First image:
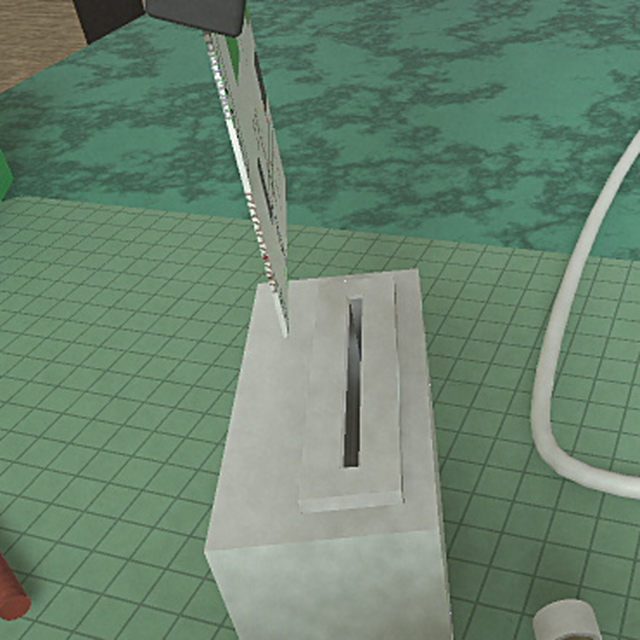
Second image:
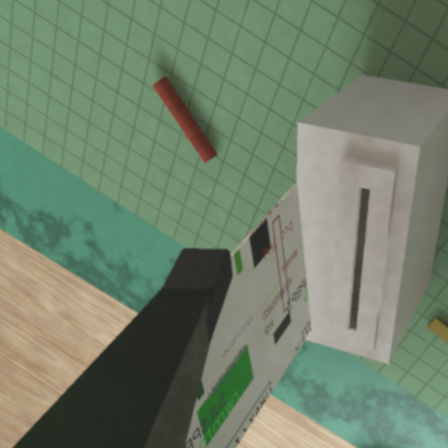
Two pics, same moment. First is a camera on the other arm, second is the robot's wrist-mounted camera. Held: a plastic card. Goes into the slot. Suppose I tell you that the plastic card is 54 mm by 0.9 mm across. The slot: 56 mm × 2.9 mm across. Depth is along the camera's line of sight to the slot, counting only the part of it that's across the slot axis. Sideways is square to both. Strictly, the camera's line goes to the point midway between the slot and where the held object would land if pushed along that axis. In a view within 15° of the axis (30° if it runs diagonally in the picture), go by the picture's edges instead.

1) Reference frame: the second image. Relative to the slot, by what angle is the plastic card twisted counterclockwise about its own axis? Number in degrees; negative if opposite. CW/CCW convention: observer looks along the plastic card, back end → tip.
4
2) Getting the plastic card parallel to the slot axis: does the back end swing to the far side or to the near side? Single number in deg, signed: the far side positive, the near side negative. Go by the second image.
-4
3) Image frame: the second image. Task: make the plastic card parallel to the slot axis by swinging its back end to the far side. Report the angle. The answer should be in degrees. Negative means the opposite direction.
-4
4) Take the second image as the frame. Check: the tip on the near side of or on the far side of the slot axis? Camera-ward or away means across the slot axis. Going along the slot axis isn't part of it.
Near side
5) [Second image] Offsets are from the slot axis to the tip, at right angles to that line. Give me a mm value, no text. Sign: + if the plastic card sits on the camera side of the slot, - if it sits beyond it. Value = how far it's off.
4.0
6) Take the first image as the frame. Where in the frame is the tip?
(284, 250)
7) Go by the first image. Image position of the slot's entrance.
(353, 370)
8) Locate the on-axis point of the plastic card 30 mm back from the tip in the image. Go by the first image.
(249, 103)
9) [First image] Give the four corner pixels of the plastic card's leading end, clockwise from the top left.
(281, 184), (285, 184), (289, 333), (284, 333)
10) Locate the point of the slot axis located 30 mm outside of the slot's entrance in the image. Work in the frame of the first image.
(330, 240)
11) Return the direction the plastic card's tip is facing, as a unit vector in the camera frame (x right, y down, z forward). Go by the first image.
[0.06, 0.69, 0.72]
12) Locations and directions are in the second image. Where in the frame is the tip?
(303, 263)
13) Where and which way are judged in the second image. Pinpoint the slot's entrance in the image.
(358, 264)
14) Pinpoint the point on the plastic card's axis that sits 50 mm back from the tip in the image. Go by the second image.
(224, 370)
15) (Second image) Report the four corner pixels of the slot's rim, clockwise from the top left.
(360, 188), (369, 189), (355, 330), (348, 328)
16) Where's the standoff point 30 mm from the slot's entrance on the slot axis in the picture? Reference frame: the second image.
(325, 310)
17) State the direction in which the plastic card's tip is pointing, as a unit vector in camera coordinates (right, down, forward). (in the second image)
[0.36, -0.63, 0.69]
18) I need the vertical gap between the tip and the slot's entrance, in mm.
23.1 mm
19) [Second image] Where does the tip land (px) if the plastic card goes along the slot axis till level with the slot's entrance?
(331, 231)
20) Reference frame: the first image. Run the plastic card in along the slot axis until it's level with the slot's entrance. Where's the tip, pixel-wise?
(305, 345)
